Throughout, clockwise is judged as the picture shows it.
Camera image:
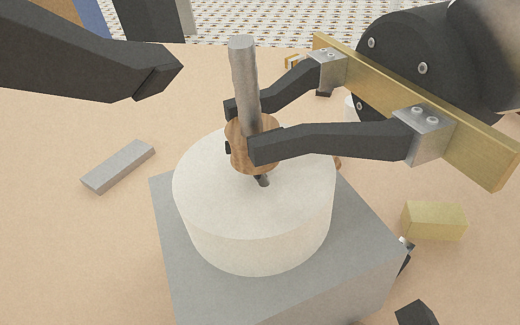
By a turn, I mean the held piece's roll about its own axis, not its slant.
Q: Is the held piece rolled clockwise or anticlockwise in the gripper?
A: Clockwise
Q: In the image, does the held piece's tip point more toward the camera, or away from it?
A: Away
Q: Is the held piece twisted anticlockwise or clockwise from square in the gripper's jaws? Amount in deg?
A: 23° clockwise
